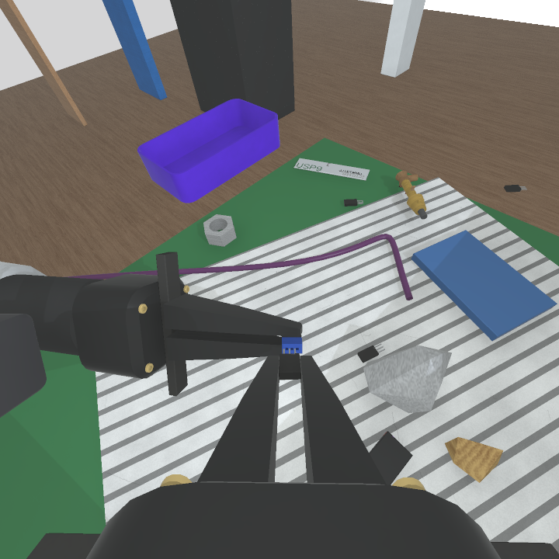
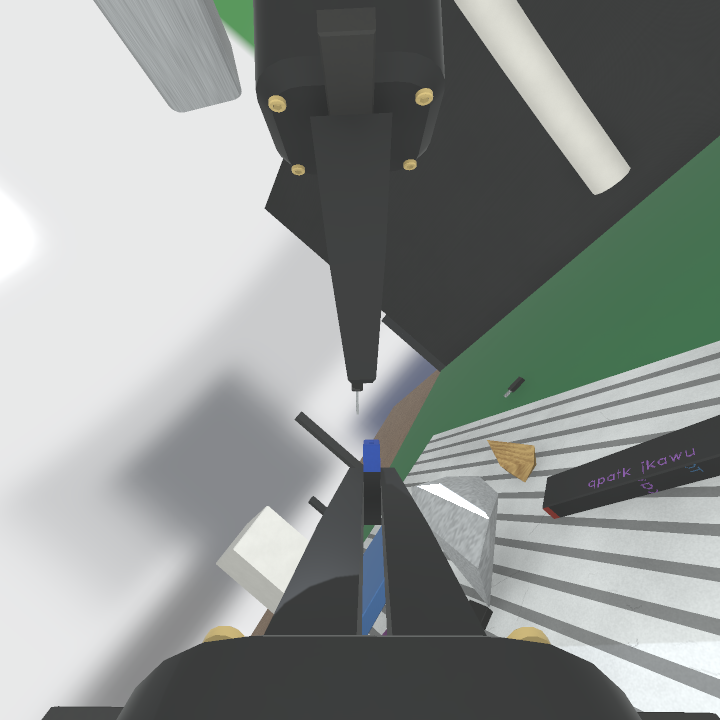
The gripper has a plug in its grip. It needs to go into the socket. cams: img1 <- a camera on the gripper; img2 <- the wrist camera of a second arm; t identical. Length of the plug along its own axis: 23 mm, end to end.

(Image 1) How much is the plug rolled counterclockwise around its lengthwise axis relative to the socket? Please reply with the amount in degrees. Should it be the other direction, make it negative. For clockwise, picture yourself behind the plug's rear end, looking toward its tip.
3
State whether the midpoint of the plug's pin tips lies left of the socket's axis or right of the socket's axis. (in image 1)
Left
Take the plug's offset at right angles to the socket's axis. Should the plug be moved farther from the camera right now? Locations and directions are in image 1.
Yes
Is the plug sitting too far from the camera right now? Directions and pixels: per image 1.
No
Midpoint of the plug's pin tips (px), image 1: [289, 349]
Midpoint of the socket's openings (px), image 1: [292, 349]
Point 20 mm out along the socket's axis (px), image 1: [292, 370]
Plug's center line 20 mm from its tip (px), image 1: [289, 372]
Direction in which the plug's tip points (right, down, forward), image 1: [0.02, -0.22, 0.98]
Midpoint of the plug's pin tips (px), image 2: [357, 413]
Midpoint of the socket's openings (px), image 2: [371, 442]
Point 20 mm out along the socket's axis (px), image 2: [370, 379]
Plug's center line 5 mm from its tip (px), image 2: [357, 398]
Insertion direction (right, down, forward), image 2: [0.01, 1.00, -0.05]
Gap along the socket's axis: 9.1 mm
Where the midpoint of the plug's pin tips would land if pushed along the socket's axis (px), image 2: [357, 442]
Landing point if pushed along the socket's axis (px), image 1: [289, 341]
